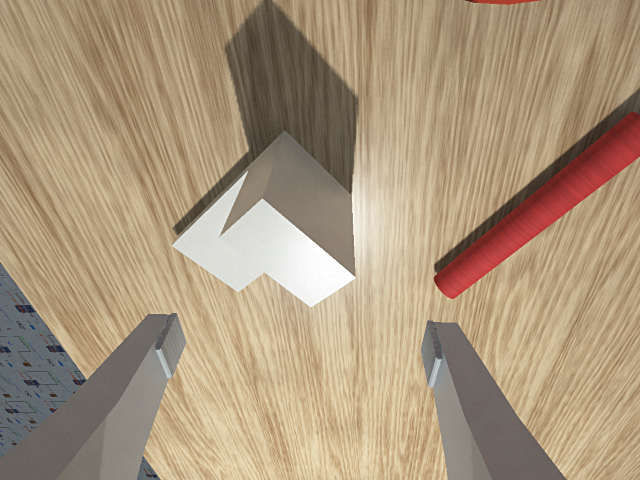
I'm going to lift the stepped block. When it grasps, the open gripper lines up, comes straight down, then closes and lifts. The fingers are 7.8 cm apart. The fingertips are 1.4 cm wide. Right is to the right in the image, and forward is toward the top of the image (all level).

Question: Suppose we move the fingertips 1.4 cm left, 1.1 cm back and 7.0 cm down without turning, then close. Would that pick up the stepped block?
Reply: Yes.

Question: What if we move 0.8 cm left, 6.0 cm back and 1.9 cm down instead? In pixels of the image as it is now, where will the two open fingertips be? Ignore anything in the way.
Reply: (206, 381) and (376, 387)

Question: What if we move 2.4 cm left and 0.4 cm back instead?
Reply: (114, 333) and (346, 340)
